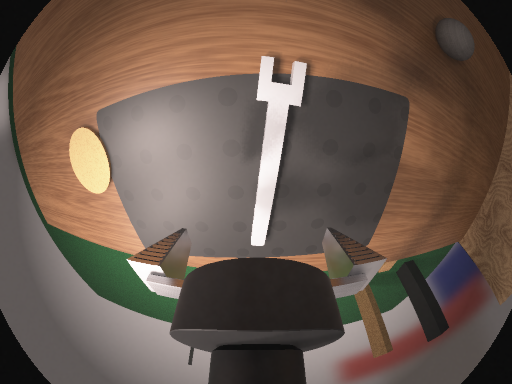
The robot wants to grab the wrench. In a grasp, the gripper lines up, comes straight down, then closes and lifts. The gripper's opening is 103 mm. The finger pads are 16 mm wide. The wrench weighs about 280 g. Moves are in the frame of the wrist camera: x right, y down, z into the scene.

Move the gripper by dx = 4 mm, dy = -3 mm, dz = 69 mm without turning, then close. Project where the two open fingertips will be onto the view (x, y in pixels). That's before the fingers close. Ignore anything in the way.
(214, 219) and (305, 218)

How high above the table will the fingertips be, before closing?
4 mm

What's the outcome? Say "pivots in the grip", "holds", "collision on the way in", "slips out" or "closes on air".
holds

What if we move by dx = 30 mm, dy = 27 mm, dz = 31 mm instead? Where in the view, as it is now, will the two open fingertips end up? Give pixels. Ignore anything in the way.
(233, 256) and (338, 251)

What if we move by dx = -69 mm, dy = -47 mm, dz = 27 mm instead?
(138, 179) and (236, 176)

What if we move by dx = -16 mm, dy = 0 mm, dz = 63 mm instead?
(196, 222) and (289, 222)

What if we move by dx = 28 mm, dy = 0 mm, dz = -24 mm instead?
(218, 248) and (372, 240)

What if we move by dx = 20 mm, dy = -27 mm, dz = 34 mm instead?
(221, 199) and (330, 198)

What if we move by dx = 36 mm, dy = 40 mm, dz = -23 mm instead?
(234, 301) and (370, 286)

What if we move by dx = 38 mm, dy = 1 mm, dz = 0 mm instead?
(237, 240) and (363, 233)

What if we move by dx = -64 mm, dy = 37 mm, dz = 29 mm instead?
(148, 258) and (243, 267)
